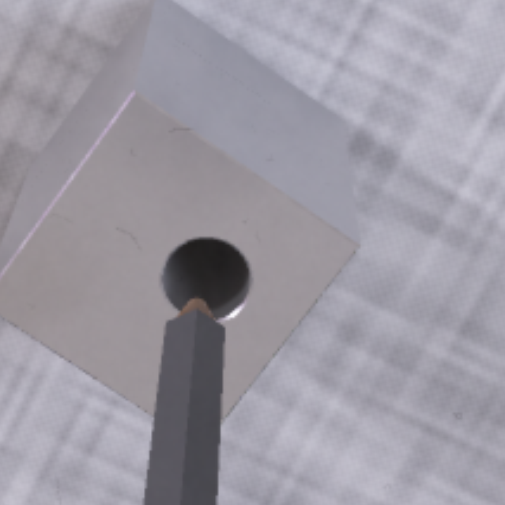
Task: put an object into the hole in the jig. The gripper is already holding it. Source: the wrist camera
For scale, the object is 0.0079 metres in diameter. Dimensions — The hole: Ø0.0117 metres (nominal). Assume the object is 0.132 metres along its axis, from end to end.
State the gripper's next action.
Shift the object 0.006 m away from the camera. Then slide it straight in.
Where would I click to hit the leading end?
(197, 296)
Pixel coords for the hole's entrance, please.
(206, 280)
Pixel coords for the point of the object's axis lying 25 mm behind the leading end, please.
(190, 378)
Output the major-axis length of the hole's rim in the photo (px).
88
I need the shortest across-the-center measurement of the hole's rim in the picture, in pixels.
82
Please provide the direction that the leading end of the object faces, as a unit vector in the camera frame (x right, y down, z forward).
[0.00, -0.29, 0.96]
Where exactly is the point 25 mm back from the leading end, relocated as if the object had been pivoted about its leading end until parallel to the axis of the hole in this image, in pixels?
(190, 378)
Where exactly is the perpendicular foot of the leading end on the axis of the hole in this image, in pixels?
(201, 346)
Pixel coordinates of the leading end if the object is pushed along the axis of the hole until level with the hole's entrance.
(203, 234)
